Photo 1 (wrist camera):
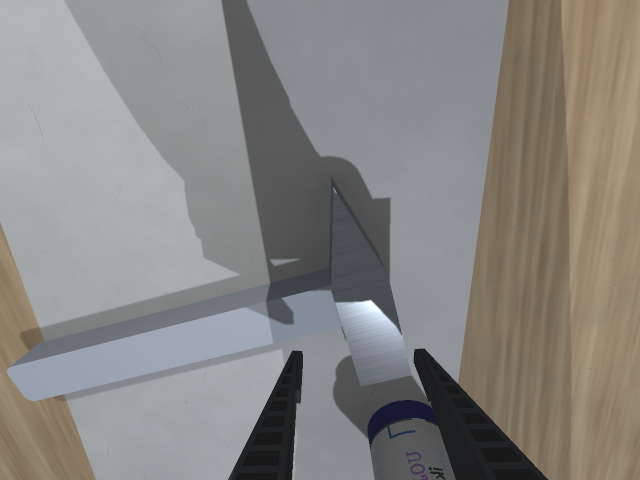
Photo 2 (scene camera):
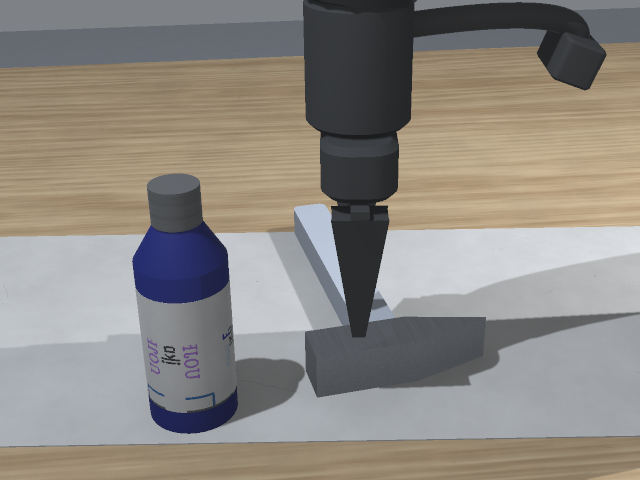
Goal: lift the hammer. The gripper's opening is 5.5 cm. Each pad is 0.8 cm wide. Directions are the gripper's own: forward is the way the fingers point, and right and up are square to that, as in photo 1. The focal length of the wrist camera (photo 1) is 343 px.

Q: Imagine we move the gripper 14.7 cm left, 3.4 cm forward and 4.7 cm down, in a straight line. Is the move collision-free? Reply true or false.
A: false
